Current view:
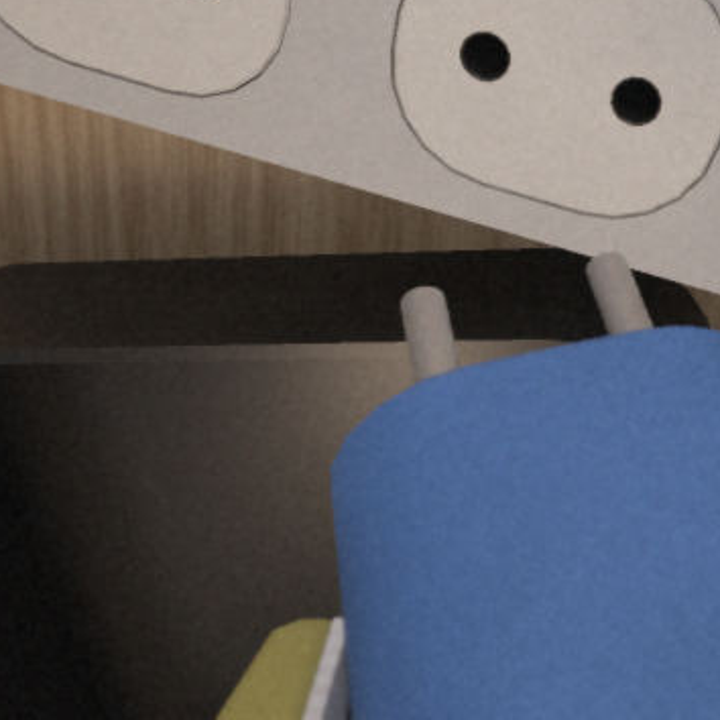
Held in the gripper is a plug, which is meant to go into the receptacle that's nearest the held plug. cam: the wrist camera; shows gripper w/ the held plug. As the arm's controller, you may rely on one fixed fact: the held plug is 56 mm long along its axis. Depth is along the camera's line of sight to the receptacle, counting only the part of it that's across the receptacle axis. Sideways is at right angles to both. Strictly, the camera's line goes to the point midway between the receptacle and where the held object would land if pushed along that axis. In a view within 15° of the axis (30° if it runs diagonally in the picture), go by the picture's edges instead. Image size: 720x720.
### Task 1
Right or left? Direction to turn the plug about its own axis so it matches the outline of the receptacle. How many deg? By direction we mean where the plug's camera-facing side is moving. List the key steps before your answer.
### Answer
Across its leading end, its midline runs from (401, 302) to (624, 259)
Matched to the receptacle, that would run from (401, 280) to (620, 280)
So it's rolled about 15° left
Answer: 15 deg right

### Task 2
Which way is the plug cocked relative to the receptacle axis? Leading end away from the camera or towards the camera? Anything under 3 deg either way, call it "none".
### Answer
Towards

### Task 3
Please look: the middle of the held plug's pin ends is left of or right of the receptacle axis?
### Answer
Right

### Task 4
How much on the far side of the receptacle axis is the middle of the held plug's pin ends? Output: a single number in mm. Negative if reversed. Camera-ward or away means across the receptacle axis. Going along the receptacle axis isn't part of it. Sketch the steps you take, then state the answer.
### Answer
Leading end at (515, 280), receptacle at (560, 79)
Gap along the axis ≈ 27.1 mm
Pushed straight in, it lands at (564, 180)
Its miss has a component of 86.9 px away from the camera
Scale that way ≈ 7.47 px/mm
Offset = 86.9 / 7.47 = 11.6 mm
Answer: +11.6

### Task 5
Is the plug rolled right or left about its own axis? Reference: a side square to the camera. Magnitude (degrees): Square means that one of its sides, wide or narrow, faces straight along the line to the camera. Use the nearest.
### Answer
8 deg right

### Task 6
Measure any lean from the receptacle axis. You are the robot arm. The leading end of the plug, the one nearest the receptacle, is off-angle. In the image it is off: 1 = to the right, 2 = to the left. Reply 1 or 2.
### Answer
2

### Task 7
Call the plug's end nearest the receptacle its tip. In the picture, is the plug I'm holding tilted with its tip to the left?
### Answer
Yes

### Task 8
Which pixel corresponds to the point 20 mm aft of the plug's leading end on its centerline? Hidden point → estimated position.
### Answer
(560, 436)

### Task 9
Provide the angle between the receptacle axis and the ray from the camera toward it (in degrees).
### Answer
20
